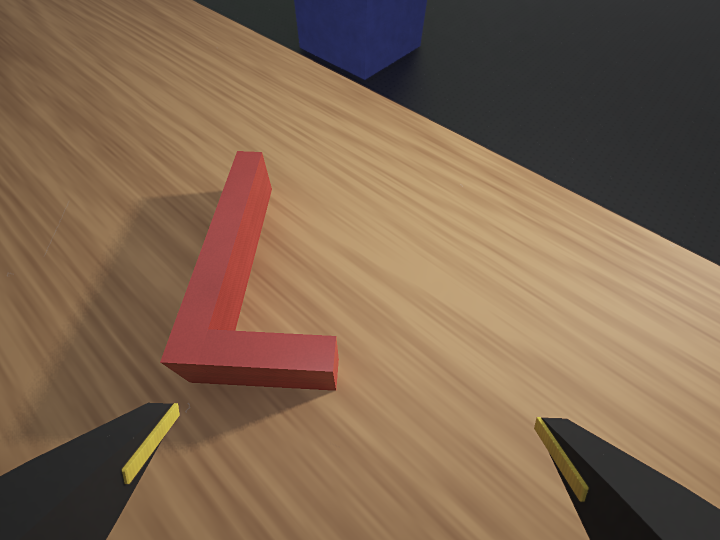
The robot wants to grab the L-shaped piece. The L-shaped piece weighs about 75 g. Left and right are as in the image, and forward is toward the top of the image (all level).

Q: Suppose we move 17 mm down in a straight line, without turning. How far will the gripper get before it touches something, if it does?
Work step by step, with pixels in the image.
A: Path of the gripper's tip: (356, 415) to (356, 425)
Height above the table: 60 mm to 43 mm
Nothing is in the way.
Answer: All the way
